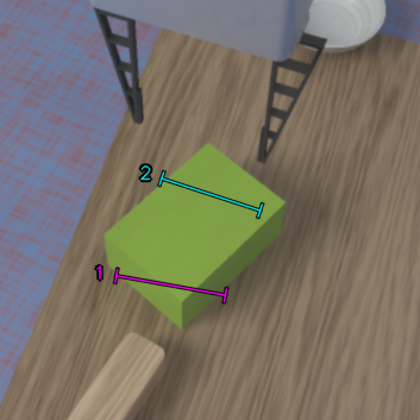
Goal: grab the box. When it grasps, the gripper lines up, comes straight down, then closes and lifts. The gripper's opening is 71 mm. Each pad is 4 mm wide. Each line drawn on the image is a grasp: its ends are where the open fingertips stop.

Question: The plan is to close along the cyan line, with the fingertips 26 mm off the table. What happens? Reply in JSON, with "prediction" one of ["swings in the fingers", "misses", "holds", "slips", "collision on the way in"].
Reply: {"prediction": "collision on the way in"}
